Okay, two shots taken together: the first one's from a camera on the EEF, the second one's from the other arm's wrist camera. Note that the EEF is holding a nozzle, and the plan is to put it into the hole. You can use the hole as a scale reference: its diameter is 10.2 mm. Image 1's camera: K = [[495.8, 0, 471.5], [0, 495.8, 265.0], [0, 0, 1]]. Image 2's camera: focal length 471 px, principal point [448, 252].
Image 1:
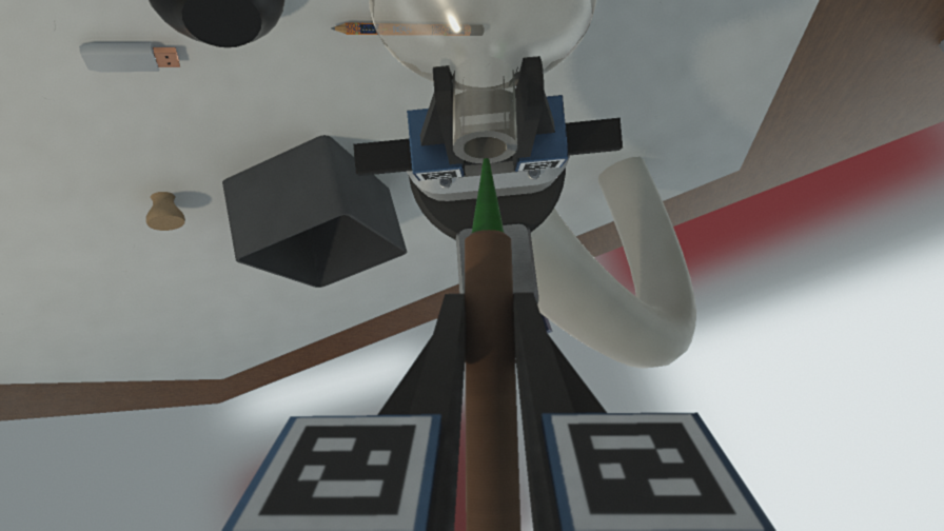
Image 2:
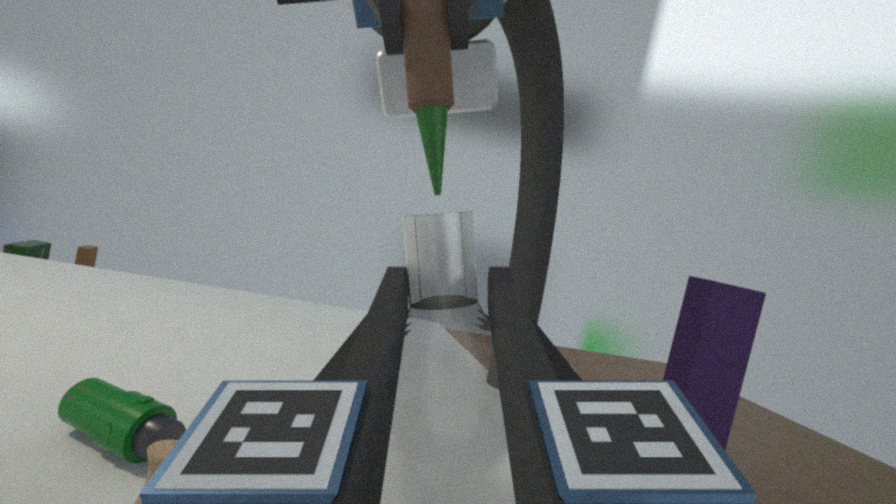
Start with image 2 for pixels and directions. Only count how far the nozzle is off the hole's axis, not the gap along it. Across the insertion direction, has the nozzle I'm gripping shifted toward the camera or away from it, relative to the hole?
It has shifted away from the camera.
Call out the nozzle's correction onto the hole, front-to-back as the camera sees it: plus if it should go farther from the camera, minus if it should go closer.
-2 mm
